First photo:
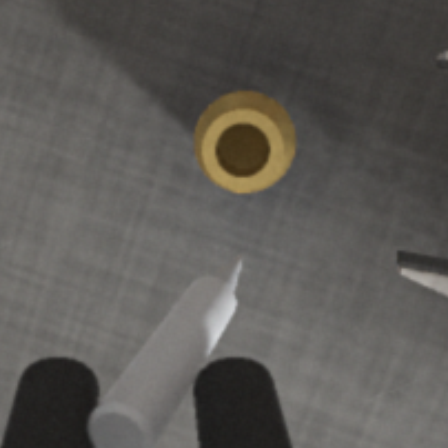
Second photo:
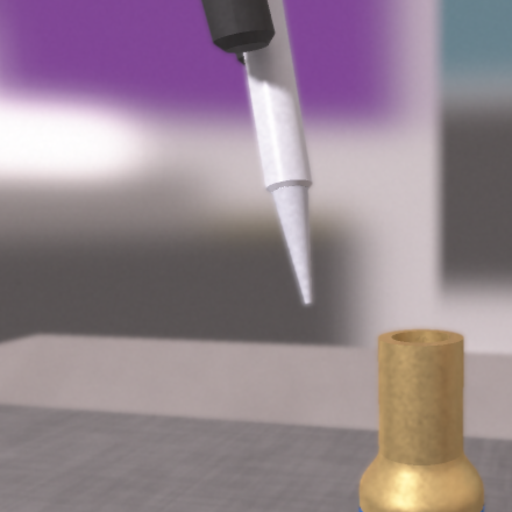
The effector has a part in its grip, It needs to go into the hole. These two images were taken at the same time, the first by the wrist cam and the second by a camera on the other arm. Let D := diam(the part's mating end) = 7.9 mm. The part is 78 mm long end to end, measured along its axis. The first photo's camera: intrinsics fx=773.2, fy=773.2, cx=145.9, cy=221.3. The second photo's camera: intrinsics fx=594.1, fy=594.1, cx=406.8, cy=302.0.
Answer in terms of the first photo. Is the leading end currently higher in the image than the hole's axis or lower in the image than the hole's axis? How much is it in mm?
Lower, 24 mm
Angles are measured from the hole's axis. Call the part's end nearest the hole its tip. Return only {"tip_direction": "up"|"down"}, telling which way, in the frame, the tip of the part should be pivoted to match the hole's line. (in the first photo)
{"tip_direction": "down"}
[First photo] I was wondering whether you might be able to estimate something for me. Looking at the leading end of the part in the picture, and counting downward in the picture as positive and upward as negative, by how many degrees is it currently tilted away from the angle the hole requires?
-8.2°
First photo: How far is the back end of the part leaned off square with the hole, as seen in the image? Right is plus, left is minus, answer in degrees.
-11.5°
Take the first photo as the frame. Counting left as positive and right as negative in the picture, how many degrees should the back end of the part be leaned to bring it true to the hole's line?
-11.5°
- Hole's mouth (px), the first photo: [242, 150]
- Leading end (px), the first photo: [239, 257]
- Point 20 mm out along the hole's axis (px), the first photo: [241, 156]
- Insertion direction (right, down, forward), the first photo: [0.14, -0.16, 0.98]
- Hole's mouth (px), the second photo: [420, 336]
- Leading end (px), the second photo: [308, 303]
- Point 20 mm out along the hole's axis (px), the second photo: [420, 246]
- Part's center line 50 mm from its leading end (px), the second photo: [271, 79]
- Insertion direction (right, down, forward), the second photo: [0.01, 0.99, 0.14]
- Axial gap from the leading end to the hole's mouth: 8 mm
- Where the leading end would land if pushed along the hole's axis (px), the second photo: [309, 339]
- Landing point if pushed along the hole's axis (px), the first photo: [240, 251]
